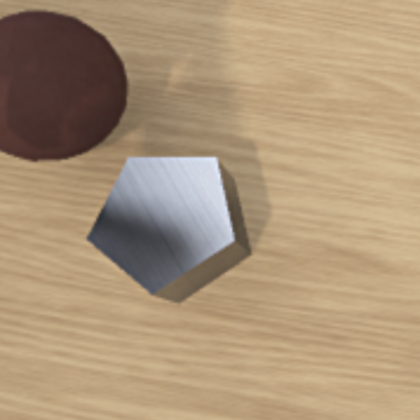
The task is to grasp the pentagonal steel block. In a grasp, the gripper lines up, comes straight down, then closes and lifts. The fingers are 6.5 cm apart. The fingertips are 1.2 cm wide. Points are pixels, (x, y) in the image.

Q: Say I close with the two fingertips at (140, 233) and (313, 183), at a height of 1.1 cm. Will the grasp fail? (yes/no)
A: yes
